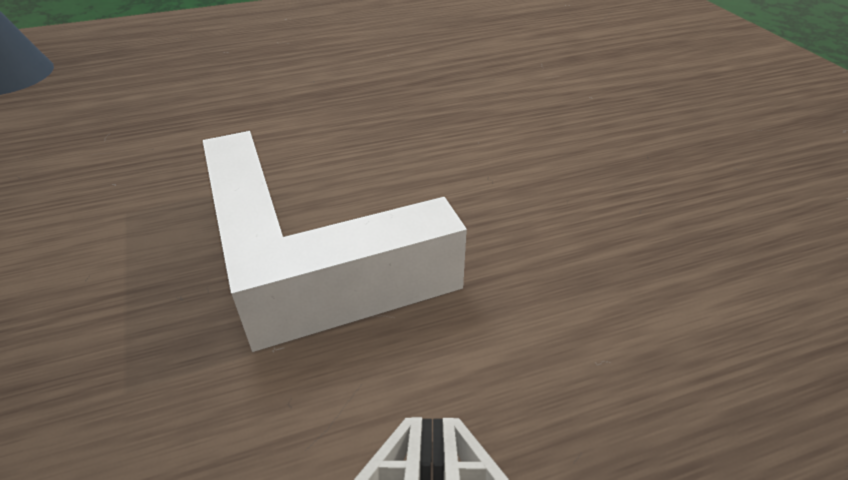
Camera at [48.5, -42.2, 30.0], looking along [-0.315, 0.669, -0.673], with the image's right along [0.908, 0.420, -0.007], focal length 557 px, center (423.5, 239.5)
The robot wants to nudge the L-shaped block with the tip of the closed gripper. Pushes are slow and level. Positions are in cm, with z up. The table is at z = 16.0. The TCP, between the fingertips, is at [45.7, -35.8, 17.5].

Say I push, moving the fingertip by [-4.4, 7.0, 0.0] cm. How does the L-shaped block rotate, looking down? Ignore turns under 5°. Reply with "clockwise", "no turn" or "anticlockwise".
anticlockwise

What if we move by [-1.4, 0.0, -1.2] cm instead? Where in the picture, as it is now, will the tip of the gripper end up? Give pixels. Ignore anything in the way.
[383, 429]

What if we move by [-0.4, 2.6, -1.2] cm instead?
[454, 368]

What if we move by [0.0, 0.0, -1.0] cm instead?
[432, 446]
